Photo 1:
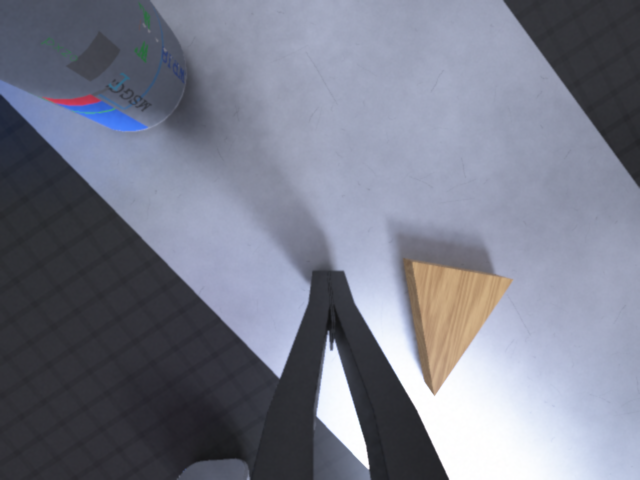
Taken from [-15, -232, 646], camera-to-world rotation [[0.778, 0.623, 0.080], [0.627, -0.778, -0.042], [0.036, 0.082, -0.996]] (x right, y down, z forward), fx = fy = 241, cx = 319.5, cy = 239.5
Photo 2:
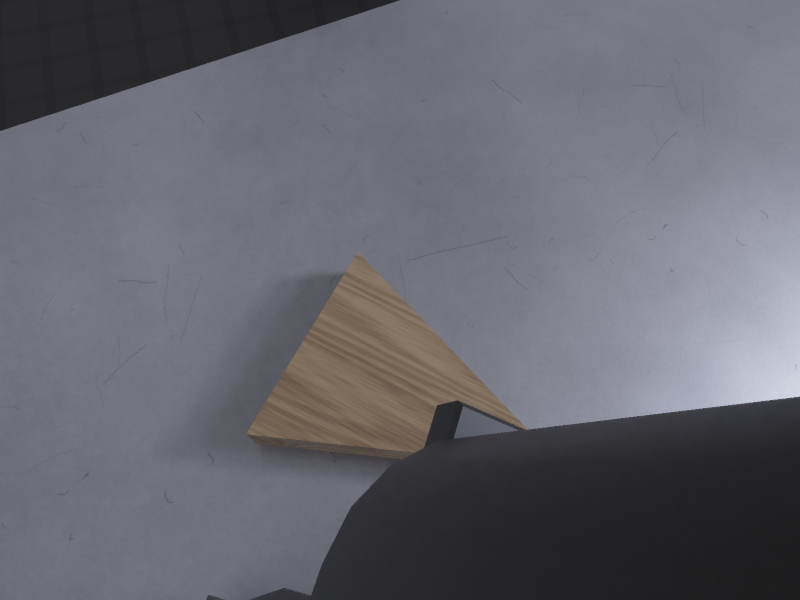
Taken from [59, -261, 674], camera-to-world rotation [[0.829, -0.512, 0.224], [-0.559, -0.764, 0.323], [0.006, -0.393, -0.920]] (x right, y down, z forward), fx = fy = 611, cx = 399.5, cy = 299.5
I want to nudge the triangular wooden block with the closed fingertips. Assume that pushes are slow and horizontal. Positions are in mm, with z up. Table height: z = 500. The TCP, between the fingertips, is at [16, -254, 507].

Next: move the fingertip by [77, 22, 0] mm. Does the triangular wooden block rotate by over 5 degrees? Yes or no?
Yes
